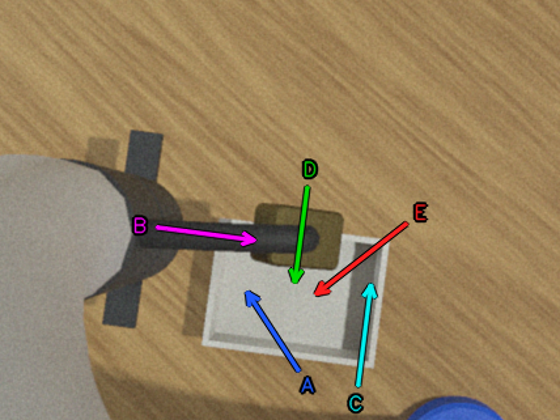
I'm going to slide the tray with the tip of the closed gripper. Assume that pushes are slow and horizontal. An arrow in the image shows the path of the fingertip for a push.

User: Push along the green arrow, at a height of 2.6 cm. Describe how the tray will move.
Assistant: It slides along with almost no turn.
